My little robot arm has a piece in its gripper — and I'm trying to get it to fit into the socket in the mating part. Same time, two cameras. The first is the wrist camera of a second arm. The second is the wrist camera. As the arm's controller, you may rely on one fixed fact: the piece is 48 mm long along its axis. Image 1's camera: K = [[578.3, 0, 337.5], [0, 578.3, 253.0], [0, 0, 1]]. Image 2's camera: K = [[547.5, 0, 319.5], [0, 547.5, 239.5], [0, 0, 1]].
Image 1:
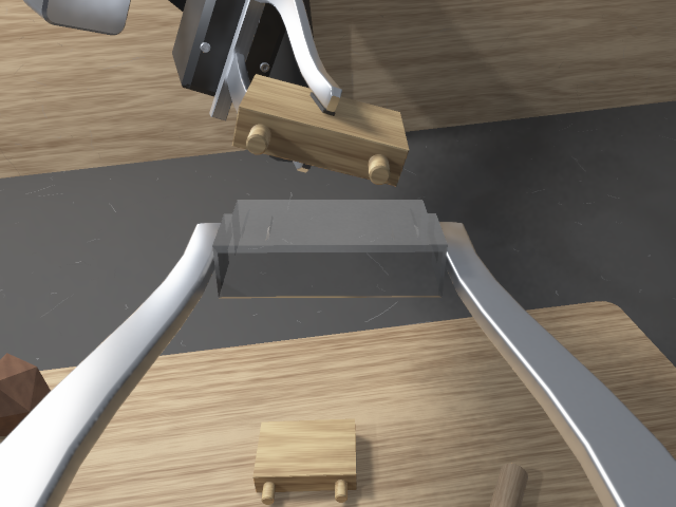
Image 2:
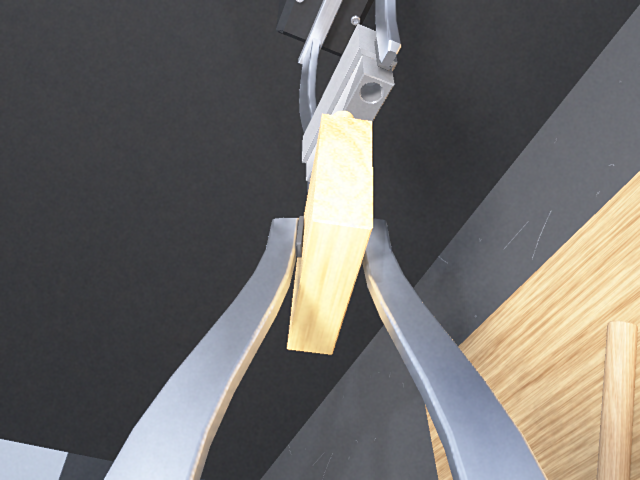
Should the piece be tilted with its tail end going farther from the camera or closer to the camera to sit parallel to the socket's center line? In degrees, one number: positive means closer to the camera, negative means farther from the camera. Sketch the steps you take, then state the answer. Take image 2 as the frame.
If it were straight, the piece would be seen about 40° from end-on
It's seen about 41° from end-on
Its tail end leans 41 - 40 = 1° farther from the camera, so its leading end points closer to the camera
Answer: 1
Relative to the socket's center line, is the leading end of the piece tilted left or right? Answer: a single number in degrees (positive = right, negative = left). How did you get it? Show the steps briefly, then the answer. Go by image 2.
Leading end at (332,169)
30 mm back along its center line: (327,242)
If it were straight, that would be at (333,242)
The difference has a component of 5.9 px left
At about 3.71 px/mm, that's 5.9 / 3.71 = 1.6 mm
Its tail end leans asin(1.6 / 30) = 3° that way, so its leading end points right
Answer: 3
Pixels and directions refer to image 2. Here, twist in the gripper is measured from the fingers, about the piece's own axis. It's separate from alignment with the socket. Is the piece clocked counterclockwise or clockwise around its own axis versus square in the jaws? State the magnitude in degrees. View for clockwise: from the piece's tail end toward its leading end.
clockwise, 9°
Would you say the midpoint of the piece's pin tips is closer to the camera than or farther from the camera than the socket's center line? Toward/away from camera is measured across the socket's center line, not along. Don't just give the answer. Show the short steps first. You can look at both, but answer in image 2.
Image 2: leading end at (332,169), socket at (346,137)
Image 1: leading end at (319,160), socket at (330,217)
Let g be the gap along the axis, d the offset away from image 2's camera, and s the offset to the right in image 2
s ≈ -5.1 mm
In image 2 it looks 9.5 mm out along the axis: 0.6 g + 0.8 d + 0.02 s = 9.5
In image 1 it looks 16.8 mm out along the axis: 0.43 g - 0.39 d - 0.81 s = 16.8
Solving: g = 24.0 mm, d = -6.0 mm
Answer: closer
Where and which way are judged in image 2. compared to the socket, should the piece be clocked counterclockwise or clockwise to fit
clockwise
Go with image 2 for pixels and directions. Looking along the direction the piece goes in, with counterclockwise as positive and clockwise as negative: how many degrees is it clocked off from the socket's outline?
14°
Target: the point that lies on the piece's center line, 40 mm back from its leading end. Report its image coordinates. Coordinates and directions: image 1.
(323,117)
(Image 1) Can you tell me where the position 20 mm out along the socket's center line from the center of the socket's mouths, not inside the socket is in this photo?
(330,188)
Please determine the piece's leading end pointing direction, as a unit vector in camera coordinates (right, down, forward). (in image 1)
[-0.02, 0.53, -0.85]
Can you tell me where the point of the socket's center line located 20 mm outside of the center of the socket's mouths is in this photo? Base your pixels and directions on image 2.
(348,175)
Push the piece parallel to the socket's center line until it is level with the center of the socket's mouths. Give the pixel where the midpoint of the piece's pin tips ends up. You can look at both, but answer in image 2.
(331,123)
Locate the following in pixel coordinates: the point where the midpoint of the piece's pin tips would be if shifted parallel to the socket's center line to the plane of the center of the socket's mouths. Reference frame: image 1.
(317,192)
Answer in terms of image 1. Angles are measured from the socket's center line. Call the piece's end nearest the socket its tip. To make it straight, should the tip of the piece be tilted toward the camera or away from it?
The tip should be tilted 3° toward the camera.
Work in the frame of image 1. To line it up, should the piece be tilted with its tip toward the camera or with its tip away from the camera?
Tilt it 3° with its tip toward the camera.
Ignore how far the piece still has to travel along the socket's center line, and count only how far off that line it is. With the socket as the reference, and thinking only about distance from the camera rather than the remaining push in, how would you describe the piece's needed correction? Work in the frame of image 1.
Further from the camera
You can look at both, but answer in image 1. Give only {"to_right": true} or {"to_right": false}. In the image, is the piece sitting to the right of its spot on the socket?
{"to_right": false}
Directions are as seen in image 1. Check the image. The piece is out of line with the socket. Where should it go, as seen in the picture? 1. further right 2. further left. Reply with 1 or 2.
1
